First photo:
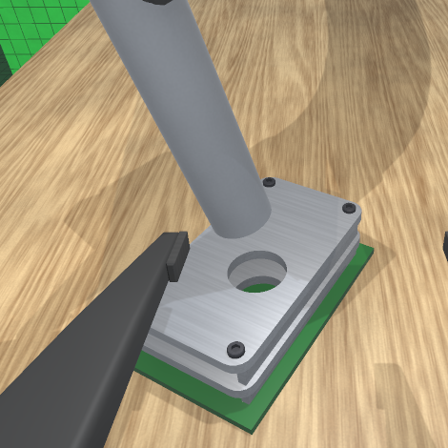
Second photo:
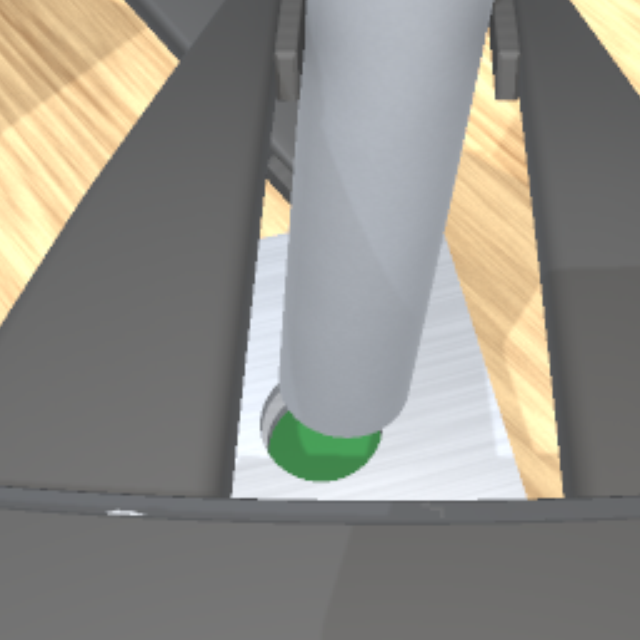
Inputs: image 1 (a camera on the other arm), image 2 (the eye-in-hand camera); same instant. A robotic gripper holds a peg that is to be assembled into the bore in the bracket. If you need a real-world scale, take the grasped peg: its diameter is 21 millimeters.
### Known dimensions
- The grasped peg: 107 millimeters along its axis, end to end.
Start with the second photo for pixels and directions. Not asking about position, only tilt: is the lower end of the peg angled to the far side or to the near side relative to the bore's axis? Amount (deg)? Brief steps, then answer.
Lower end at (344, 381)
50 mm back along its center line: (372, 185)
If it were straight, that would be at (330, 256)
The difference has a component of 69.5 px to the far side
At about 6.97 px/mm, that's 69.5 / 6.97 = 10.0 mm
Its back end leans asin(10.0 / 50) = 12° that way, so its lower end points to the near side
=> Near side, 12 degrees
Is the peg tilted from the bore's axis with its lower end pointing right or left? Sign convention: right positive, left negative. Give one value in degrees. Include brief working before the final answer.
Lower end at (344, 381)
50 mm back along its center line: (372, 185)
If it were straight, that would be at (330, 256)
The difference has a component of 52.4 px right
At about 7.78 px/mm, that's 52.4 / 7.78 = 6.7 mm
Its back end leans asin(6.7 / 50) = 8° that way, so its lower end points left
=> -8
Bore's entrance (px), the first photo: (257, 270)
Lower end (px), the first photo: (241, 215)
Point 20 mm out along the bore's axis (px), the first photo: (252, 228)
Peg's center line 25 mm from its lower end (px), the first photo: (214, 158)
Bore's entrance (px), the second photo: (321, 423)
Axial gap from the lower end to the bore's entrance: 23.2 mm
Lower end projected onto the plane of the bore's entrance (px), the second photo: (348, 422)
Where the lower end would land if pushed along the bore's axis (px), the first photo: (247, 264)
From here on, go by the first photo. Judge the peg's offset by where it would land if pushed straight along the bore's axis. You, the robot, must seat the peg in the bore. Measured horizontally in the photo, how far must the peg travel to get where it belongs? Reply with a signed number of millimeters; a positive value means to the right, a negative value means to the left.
+3.1 mm
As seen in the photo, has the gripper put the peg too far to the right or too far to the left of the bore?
It has put it too far to the left.
